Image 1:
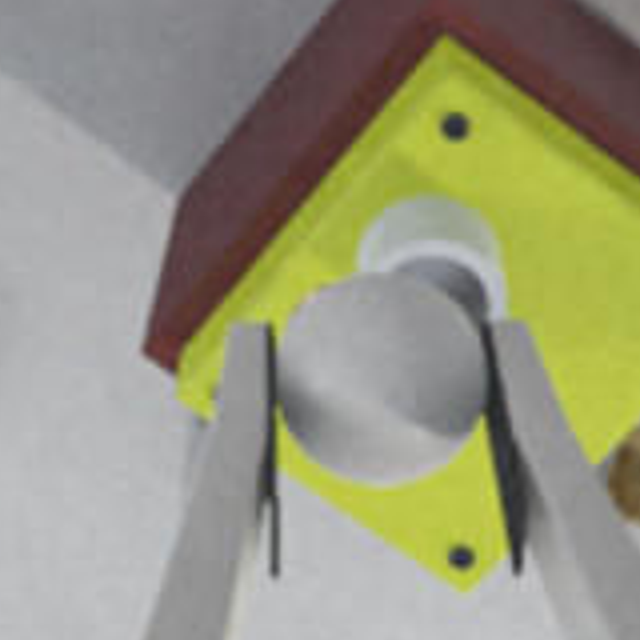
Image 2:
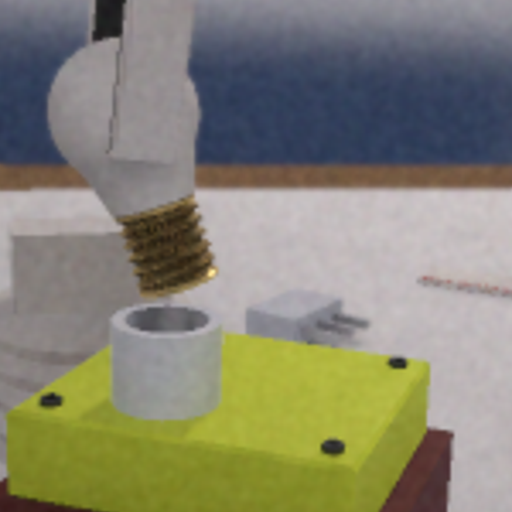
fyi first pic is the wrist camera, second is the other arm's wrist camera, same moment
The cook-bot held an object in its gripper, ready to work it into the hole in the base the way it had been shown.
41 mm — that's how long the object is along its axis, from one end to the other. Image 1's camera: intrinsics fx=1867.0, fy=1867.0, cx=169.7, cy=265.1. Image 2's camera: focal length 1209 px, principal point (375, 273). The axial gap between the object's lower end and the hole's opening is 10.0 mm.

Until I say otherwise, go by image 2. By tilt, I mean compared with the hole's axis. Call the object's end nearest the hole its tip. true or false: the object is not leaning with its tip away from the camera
true

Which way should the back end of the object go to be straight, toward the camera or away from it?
Toward the camera, by 6°.

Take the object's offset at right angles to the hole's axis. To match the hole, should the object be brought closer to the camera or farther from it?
Farther

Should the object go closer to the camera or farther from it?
Farther
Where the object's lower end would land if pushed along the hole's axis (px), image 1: (338, 301)
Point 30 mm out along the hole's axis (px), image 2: (168, 149)
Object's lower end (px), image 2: (180, 284)
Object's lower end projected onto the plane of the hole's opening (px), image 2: (179, 342)
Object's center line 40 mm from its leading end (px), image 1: (398, 398)
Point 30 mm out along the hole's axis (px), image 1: (440, 417)
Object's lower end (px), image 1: (337, 334)
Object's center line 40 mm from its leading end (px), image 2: (102, 45)
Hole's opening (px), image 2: (167, 319)
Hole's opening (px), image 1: (431, 307)

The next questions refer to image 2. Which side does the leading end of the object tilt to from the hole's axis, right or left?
Right

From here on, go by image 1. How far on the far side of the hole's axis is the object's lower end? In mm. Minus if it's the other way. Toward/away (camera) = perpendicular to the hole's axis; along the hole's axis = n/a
-1.2

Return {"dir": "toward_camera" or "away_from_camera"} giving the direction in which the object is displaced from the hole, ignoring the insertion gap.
{"dir": "toward_camera"}
